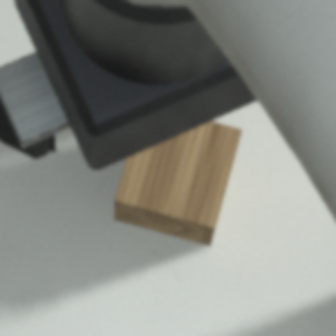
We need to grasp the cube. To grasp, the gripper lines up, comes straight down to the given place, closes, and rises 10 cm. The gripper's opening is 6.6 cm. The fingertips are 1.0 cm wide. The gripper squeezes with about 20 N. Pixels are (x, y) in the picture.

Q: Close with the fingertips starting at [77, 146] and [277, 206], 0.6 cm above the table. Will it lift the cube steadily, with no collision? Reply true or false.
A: true
